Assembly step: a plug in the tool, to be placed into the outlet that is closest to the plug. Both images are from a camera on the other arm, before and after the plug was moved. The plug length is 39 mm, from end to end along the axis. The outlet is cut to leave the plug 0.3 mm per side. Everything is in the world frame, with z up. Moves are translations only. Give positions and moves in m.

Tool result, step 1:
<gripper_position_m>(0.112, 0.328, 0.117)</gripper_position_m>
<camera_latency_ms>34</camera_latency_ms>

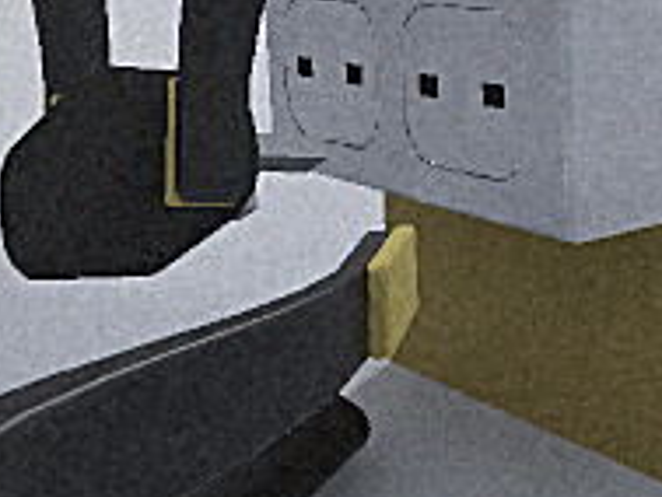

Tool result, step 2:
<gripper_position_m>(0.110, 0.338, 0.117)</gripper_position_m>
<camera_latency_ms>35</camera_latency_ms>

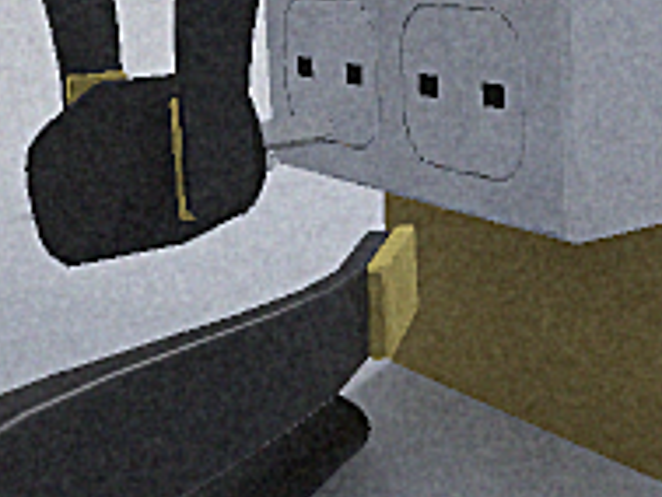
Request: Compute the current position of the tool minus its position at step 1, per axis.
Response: (-0.002, 0.010, 0.000)
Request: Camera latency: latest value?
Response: 35 ms
